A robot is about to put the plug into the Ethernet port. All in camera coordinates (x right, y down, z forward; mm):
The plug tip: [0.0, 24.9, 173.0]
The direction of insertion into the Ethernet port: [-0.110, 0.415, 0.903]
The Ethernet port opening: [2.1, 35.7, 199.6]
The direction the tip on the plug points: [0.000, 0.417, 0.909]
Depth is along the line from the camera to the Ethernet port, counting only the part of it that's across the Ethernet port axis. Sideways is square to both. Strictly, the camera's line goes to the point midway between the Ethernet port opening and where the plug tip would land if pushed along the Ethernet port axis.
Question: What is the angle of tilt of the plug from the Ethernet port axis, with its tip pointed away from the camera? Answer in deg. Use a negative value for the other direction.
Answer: 2

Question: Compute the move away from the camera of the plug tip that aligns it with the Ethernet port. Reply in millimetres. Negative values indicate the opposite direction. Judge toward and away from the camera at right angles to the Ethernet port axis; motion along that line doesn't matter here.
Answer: 3.3

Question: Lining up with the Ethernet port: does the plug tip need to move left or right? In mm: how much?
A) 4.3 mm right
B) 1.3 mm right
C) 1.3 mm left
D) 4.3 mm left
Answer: A

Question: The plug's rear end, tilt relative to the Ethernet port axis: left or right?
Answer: left
